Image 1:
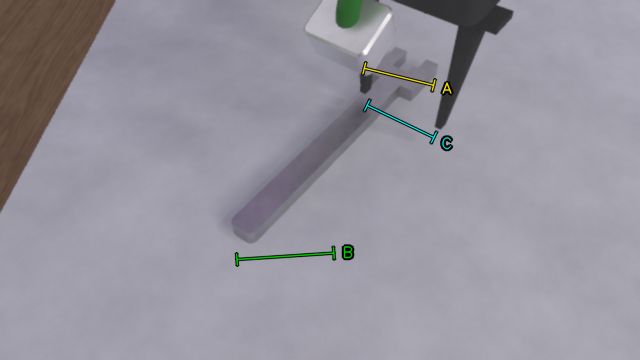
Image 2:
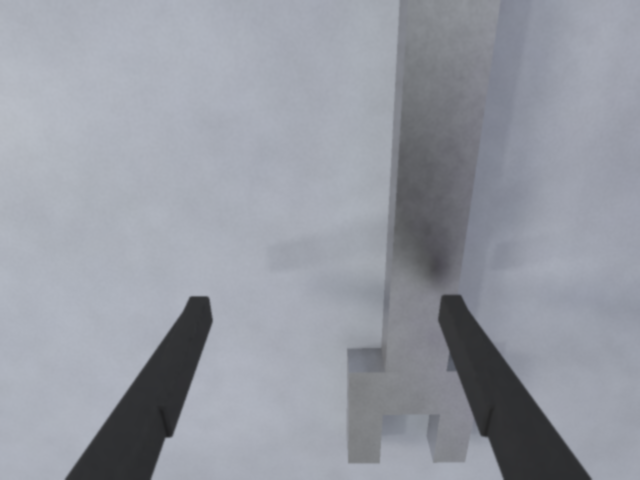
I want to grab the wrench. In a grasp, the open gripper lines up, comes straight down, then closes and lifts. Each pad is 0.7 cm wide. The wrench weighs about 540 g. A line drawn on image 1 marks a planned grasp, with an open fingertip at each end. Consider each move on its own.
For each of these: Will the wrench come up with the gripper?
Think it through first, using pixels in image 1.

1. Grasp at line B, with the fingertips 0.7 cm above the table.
Open fingertips: (236, 259) and (333, 253)
Way in: clear.
Between the pads: nothing. They close 1.4 cm to the side of it.
Answer: No

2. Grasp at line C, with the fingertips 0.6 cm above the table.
Open fingertips: (367, 105) and (433, 137)
Way in: a finger hits the wrench at (369, 96).
Answer: No
